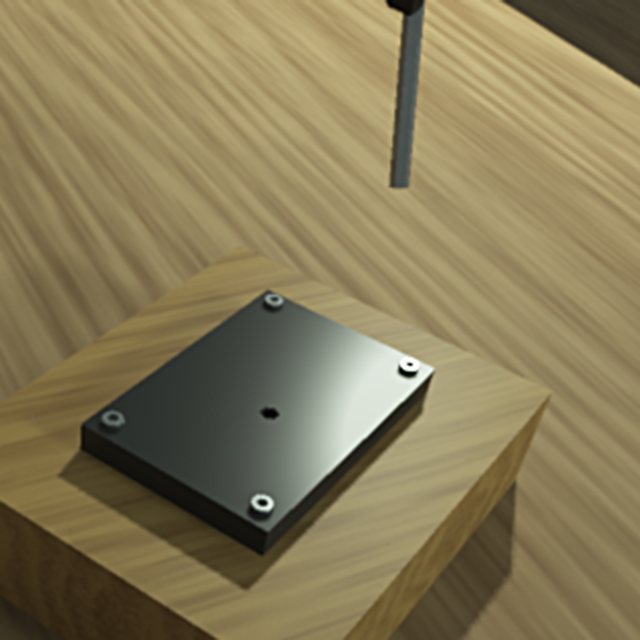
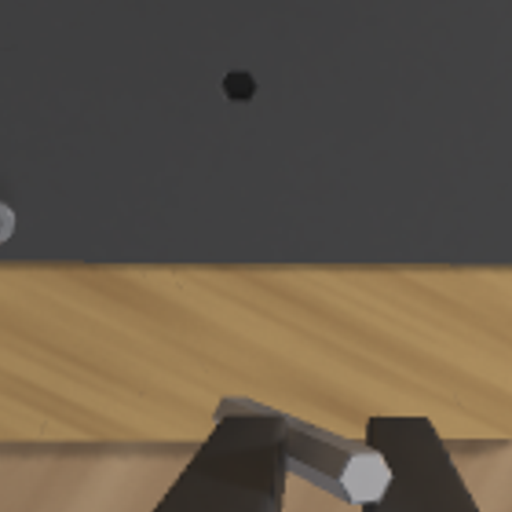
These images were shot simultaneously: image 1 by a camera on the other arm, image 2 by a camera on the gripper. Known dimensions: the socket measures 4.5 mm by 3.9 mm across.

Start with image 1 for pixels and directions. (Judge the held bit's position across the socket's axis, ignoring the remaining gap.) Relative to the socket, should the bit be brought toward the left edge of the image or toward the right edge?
It should be brought toward the left edge.
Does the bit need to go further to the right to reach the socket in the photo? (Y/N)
N
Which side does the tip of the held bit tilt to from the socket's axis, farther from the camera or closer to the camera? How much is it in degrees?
Closer, 16°
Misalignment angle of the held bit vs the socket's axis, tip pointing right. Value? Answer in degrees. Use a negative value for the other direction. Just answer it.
9
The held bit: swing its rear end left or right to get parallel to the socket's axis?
Right
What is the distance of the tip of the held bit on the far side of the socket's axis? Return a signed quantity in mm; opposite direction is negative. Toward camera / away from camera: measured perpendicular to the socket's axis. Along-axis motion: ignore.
-6.3
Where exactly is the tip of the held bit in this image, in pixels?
(398, 187)
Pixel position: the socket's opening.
(269, 413)
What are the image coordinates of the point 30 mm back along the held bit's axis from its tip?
(412, 30)
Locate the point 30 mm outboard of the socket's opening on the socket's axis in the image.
(289, 314)
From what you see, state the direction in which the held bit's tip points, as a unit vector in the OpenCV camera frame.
[0.00, 0.91, 0.42]
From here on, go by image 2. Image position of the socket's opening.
(237, 86)
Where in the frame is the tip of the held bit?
(232, 415)
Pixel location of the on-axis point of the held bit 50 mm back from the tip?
(352, 472)
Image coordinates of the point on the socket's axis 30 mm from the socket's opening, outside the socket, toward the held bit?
(232, 137)
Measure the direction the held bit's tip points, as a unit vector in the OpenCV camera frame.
[-0.27, 0.13, 0.95]
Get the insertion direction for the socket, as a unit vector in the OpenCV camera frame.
[-0.08, -0.13, 0.99]
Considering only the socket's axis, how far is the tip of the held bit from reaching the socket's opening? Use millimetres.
69.5 mm
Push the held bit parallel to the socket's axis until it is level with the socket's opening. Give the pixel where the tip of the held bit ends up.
(244, 226)
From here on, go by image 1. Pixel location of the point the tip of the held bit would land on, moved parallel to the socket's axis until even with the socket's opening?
(333, 443)
